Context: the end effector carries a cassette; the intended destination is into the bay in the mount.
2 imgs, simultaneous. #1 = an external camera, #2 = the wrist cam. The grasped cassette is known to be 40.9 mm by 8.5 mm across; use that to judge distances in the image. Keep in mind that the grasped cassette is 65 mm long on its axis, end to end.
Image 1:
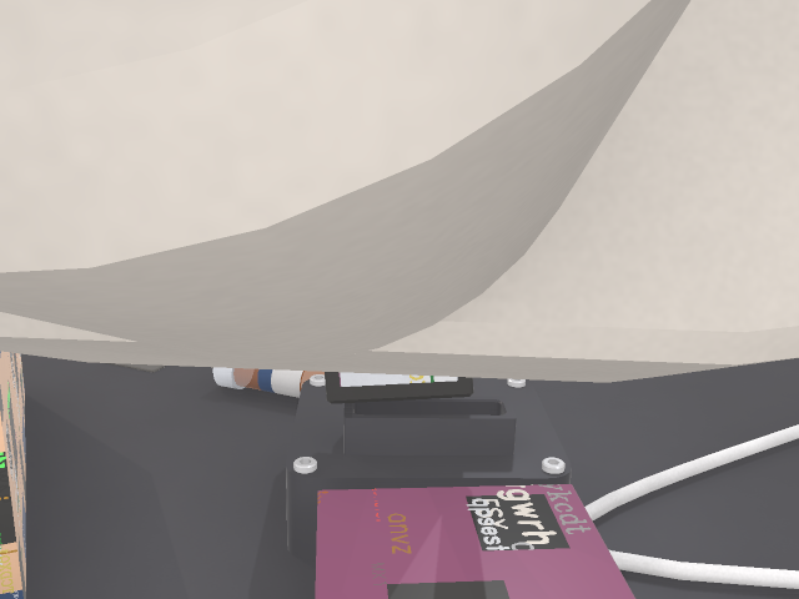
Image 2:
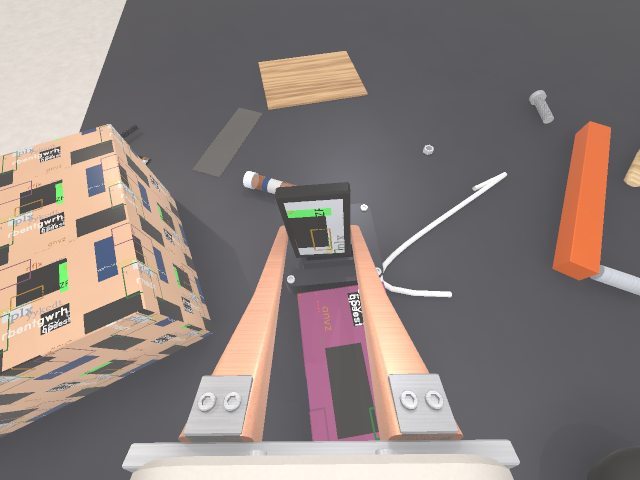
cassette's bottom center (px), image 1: (400, 397)
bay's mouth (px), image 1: (428, 406)
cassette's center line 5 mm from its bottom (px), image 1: (399, 380)
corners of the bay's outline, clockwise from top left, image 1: (354, 399), (500, 400), (505, 414), (353, 413)
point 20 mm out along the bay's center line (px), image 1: (431, 340)
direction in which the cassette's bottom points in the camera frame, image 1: [0.07, 0.99, 0.14]
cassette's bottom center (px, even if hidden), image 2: (322, 252)
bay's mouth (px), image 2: (333, 251)
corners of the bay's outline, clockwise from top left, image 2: (305, 248), (359, 243), (361, 255), (305, 260)
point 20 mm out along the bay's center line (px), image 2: (334, 240)
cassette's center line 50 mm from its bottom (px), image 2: (315, 207)
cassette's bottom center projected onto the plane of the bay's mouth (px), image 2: (322, 254)
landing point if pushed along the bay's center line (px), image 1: (400, 408)

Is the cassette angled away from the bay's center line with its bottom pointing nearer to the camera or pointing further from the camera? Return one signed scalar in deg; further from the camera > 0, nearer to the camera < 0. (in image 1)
-8

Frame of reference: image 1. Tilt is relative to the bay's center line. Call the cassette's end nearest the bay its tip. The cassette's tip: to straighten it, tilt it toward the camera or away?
Away, by 8°.

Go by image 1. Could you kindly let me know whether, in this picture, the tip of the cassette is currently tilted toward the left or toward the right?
The tip is tilted toward the right.

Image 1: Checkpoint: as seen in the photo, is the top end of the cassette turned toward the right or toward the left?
left

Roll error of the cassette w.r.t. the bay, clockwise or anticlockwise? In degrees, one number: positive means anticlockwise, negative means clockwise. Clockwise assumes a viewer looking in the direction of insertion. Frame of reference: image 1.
-5

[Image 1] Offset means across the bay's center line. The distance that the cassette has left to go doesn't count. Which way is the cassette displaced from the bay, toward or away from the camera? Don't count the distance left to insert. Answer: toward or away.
toward

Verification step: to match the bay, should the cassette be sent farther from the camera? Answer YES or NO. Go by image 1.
YES

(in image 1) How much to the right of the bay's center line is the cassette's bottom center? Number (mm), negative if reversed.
-8.0
